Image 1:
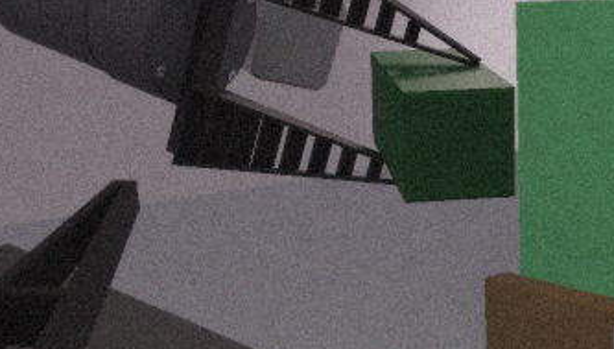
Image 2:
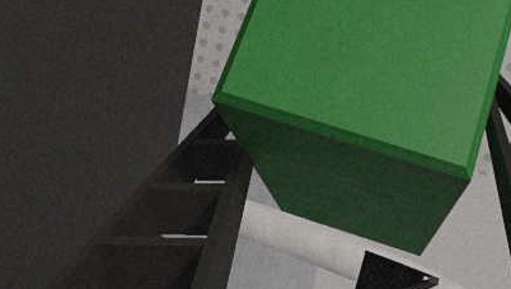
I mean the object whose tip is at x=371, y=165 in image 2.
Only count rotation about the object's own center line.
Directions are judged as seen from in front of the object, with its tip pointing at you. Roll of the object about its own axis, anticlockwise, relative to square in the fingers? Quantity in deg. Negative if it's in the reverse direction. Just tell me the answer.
17
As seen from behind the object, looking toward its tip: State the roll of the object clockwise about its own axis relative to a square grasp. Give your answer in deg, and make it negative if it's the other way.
17
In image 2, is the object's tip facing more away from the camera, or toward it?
Away
